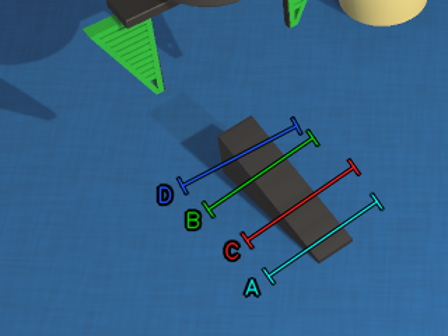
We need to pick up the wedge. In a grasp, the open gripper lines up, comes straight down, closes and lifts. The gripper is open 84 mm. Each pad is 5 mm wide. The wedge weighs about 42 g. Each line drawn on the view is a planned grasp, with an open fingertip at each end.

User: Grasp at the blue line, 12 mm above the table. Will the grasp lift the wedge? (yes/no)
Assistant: yes
